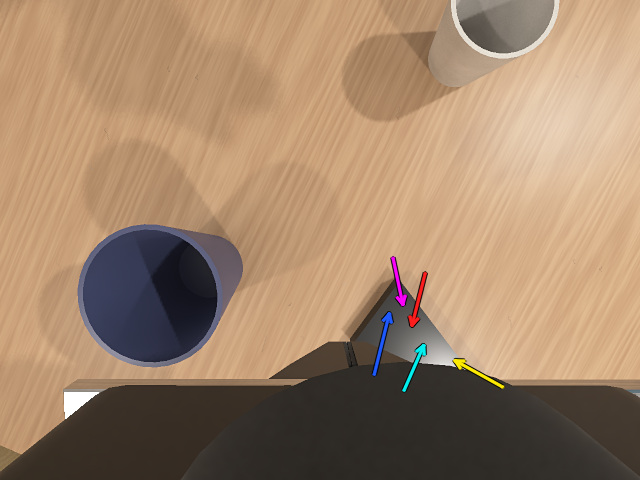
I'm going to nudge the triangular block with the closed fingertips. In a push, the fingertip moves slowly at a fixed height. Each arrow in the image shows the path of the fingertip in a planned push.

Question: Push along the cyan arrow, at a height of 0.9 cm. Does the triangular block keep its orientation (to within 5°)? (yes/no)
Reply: no
